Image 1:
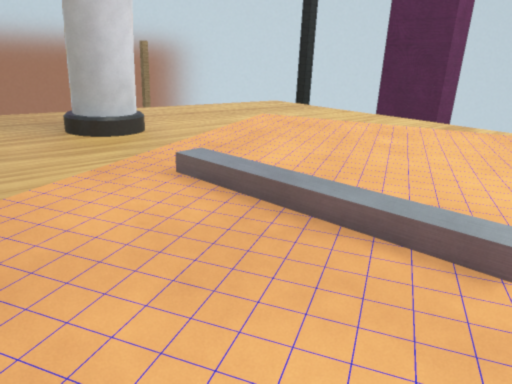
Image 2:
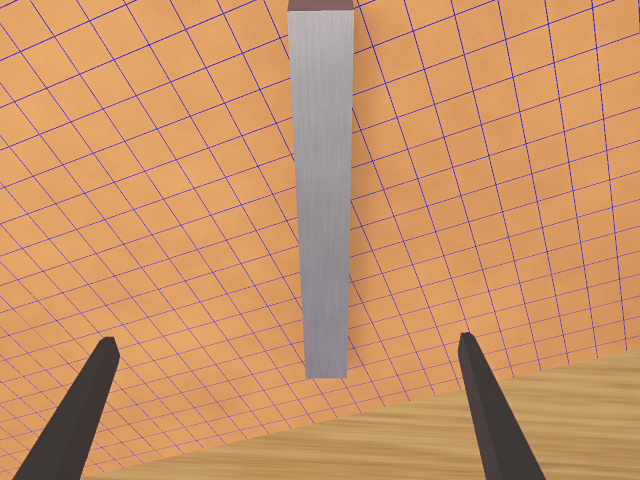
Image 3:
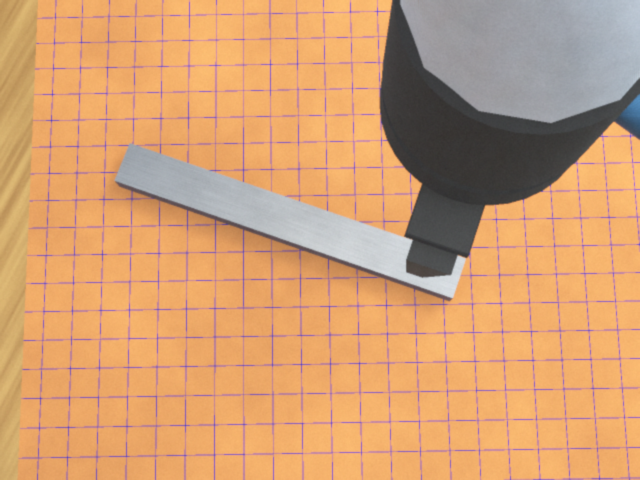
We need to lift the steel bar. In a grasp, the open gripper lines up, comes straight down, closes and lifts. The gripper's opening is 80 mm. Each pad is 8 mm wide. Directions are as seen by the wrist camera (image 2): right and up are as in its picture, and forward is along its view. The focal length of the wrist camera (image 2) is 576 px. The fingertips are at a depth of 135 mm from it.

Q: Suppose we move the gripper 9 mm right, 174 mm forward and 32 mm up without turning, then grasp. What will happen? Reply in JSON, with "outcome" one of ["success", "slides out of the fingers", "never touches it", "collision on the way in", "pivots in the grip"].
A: {"outcome": "success"}

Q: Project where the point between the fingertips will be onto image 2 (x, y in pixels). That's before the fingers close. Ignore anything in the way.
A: [321, 225]
